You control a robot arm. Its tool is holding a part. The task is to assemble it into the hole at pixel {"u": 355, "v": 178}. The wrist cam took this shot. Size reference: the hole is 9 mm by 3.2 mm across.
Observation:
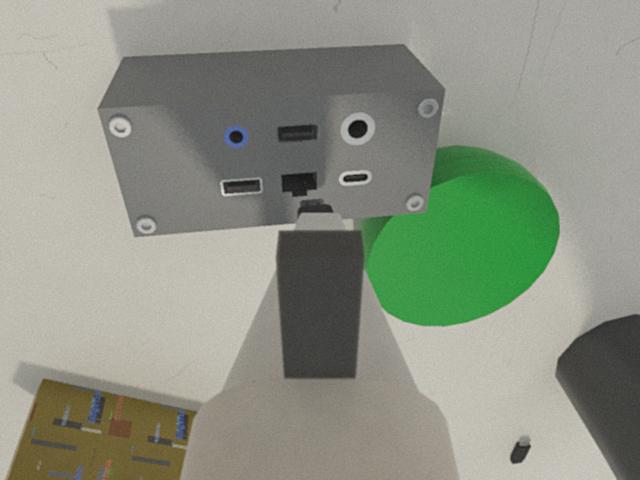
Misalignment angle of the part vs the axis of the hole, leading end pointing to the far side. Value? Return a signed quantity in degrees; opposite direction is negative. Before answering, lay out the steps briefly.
If it were straight, the part would be seen about 34° from end-on
It's seen about 30° from end-on
Its tail end leans 34 - 30 = 4° to the near side, so its leading end points to the far side
=> +4

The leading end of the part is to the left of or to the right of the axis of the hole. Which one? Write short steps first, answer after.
Leading end at (311, 202), hole at (355, 178)
Gap along the axis ≈ 6.7 mm
Pushed straight in, it lands at (309, 191)
Its miss has a component of 48.2 px left
Scale that way ≈ 2.91 px/mm
Offset = 48.2 / 2.91 = 16.6 mm
=> left

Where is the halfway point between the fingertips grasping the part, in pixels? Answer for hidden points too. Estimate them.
(319, 236)

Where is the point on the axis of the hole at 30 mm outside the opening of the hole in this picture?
(375, 229)

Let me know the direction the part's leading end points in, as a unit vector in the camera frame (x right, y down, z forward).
[-0.15, -0.55, 0.82]

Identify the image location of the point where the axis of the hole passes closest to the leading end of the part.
(359, 188)

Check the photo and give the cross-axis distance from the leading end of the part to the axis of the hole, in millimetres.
16.6 mm
